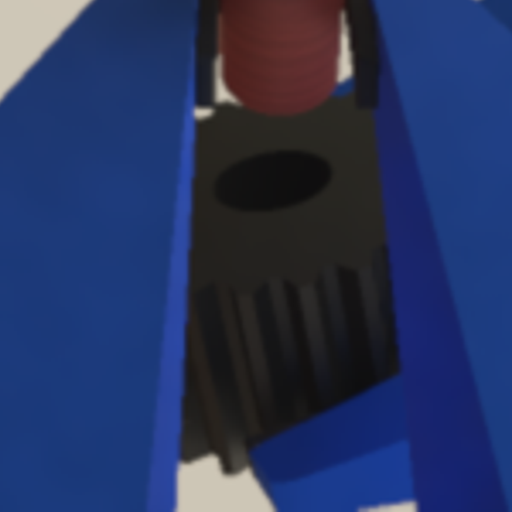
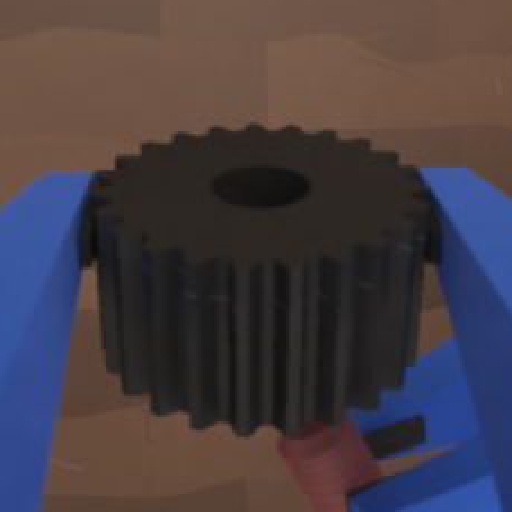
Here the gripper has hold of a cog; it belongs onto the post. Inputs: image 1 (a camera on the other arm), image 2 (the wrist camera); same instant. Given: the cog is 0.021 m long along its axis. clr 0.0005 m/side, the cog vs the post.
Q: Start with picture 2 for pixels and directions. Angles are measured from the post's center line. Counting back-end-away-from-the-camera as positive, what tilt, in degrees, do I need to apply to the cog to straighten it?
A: 8 degrees
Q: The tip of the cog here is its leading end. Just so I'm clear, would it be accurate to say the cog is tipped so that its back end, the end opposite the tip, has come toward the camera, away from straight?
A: Yes
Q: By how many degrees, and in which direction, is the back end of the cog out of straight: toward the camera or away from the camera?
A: 8°, toward the camera
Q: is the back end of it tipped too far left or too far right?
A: right
